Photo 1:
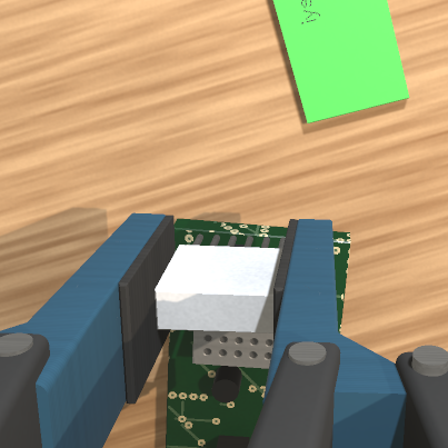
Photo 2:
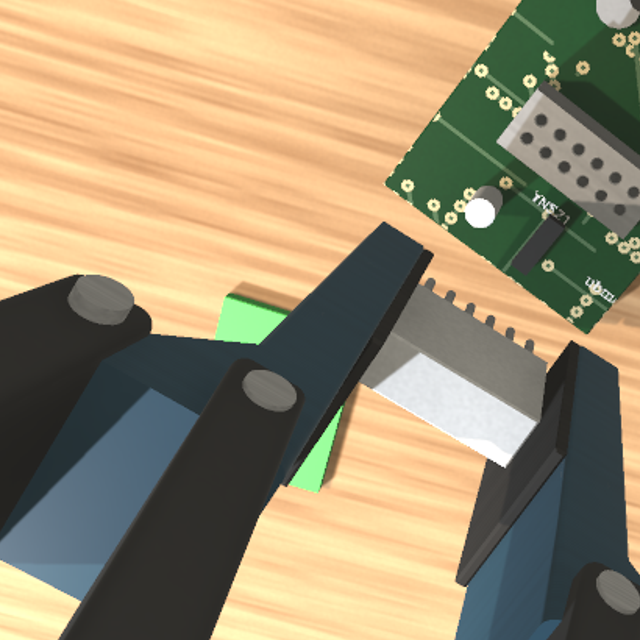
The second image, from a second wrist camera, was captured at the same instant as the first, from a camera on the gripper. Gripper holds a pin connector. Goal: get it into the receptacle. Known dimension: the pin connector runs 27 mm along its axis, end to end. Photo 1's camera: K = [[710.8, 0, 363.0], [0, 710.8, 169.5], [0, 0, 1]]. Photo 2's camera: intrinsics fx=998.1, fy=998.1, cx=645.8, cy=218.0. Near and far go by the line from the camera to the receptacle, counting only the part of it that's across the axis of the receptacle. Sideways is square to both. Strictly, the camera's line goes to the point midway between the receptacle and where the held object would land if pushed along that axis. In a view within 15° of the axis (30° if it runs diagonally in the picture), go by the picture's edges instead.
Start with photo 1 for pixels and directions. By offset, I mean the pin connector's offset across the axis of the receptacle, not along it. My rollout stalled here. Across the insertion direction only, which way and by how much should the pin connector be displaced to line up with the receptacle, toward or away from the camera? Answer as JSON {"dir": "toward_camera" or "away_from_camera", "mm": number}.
{"dir": "away_from_camera", "mm": 27.3}

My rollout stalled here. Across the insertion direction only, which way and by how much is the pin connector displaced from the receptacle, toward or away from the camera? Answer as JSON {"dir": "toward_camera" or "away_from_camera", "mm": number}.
{"dir": "toward_camera", "mm": 27.3}

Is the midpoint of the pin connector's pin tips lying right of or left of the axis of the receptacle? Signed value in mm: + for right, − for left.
-6.0

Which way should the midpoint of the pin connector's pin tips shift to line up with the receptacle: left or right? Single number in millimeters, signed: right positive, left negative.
6.0

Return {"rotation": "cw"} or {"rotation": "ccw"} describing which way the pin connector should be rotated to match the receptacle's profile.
{"rotation": "cw"}

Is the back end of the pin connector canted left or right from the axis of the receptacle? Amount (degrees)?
Left, 2°

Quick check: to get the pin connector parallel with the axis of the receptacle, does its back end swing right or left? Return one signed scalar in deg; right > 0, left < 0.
2

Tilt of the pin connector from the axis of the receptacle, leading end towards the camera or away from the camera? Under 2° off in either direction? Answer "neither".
Towards
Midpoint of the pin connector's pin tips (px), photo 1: (242, 246)
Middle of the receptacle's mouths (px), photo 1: (245, 348)
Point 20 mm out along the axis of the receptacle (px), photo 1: (235, 401)
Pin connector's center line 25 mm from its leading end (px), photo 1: (220, 307)
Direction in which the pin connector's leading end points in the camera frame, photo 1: [0.00, -0.34, 0.94]
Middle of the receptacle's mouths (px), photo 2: (581, 165)
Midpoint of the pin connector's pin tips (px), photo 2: (474, 322)
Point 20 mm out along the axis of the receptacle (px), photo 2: (569, 200)
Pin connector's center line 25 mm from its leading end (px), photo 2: (450, 395)
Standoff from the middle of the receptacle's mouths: 5.4 mm
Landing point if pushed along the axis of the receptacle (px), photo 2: (480, 308)
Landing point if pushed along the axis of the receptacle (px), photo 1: (244, 236)

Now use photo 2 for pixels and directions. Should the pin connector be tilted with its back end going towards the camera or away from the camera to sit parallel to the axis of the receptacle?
Away

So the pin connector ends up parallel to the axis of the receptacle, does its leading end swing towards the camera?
Yes
